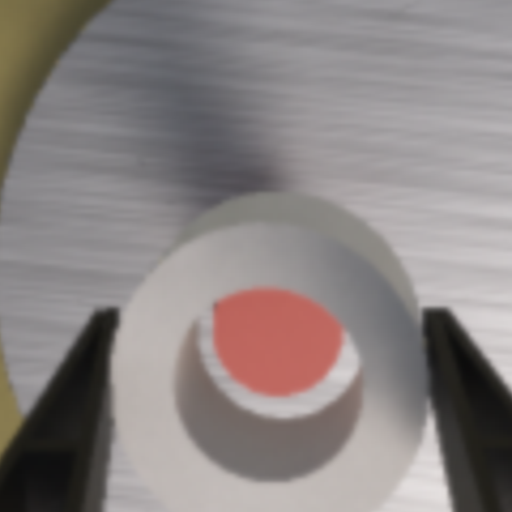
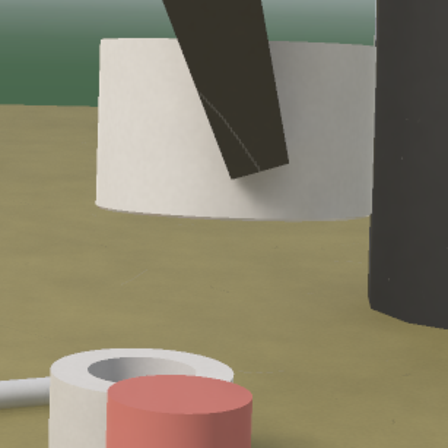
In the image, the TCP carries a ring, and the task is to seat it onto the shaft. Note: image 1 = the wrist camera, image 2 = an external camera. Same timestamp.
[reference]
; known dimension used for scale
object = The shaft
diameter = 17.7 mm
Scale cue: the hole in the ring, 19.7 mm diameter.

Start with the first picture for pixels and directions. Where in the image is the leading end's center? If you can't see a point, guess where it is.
(280, 332)
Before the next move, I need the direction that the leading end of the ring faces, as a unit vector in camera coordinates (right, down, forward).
[0.11, 0.05, 0.99]
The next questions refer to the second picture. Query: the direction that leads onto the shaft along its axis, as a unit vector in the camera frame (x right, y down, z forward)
[-0.03, 0.99, 0.10]
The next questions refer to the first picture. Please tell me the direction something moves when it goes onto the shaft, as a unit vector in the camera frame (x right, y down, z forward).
[0.01, 0.05, 1.00]
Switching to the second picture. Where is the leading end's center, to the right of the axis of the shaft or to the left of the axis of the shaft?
Right
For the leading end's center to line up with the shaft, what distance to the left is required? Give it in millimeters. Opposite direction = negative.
5.7
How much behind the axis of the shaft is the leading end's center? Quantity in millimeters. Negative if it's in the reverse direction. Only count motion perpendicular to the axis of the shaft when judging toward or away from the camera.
0.5
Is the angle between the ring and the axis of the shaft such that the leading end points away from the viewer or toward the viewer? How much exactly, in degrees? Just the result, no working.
5.5° toward
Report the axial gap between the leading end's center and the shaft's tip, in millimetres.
22.6
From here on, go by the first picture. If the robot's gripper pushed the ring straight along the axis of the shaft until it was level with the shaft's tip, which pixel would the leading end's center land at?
(275, 286)
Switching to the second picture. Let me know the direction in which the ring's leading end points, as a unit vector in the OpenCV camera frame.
[-0.03, 1.00, 0.01]
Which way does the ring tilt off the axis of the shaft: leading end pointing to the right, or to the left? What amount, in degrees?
0.2° right
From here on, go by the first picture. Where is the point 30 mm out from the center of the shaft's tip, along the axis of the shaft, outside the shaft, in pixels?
(285, 402)
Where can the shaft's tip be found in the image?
(278, 330)
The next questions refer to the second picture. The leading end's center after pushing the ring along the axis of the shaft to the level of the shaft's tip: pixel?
(226, 394)
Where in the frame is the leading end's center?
(232, 210)
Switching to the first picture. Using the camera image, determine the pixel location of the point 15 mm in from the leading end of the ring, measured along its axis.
(271, 370)
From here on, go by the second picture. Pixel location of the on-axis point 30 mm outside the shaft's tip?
(187, 147)
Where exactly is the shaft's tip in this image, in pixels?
(179, 393)
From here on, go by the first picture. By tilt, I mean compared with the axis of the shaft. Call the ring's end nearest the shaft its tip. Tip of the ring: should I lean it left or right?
Left.
